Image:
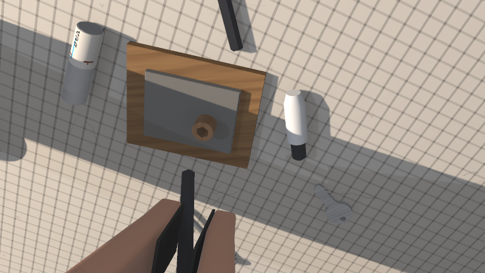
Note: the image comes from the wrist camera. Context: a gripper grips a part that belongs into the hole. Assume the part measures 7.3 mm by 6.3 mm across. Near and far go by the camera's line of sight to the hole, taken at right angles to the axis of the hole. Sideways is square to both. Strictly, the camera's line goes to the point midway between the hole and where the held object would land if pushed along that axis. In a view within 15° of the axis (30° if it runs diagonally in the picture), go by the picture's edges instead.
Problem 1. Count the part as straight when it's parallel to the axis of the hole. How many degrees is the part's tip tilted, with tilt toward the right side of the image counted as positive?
-14.4°
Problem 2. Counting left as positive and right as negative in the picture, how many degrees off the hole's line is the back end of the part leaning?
-14.4°
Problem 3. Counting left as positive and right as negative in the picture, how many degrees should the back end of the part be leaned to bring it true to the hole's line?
14.4°
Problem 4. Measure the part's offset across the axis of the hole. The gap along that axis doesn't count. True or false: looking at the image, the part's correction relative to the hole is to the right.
False
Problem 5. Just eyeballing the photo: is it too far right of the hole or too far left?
It's too far right.
